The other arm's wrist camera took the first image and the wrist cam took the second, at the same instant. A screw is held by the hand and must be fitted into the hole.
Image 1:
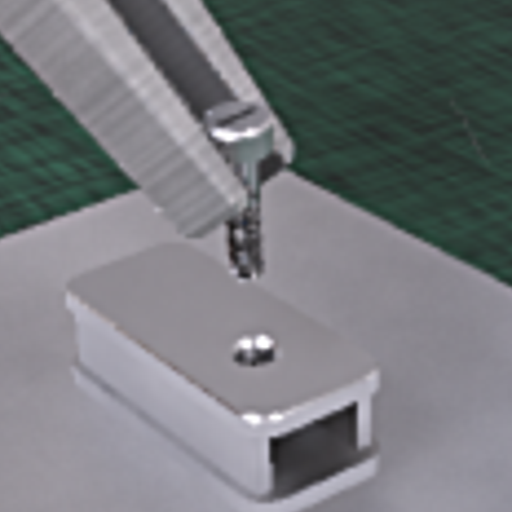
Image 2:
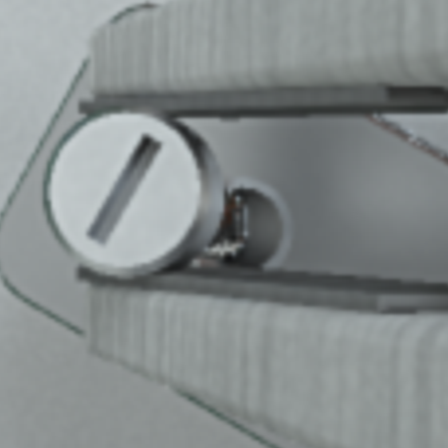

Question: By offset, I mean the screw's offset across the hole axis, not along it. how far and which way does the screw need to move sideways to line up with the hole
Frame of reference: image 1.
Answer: 1 mm right

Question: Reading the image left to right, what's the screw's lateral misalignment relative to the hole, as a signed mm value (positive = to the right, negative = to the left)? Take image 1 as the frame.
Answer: -1 mm

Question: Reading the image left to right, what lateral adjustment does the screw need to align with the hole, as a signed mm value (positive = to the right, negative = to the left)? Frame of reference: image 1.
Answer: +1 mm

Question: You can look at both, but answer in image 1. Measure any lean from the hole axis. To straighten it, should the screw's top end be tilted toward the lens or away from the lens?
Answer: Away from the lens, 6 degrees.

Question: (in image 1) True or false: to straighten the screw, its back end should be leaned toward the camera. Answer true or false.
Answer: false

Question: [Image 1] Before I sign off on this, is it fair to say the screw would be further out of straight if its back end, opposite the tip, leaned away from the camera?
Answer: No
